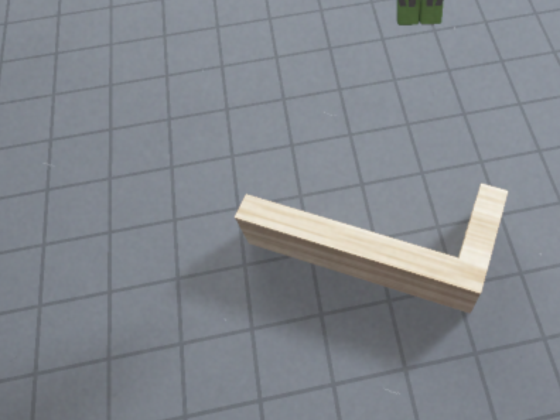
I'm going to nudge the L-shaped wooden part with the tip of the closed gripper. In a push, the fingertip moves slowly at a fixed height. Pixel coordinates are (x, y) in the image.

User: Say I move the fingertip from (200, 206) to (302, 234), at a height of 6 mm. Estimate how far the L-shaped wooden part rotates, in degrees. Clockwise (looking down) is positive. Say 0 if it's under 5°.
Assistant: 0

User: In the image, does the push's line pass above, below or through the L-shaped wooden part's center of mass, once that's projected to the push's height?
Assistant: Through it

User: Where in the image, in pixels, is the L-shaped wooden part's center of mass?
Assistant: (390, 249)

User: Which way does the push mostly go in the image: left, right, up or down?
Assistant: right
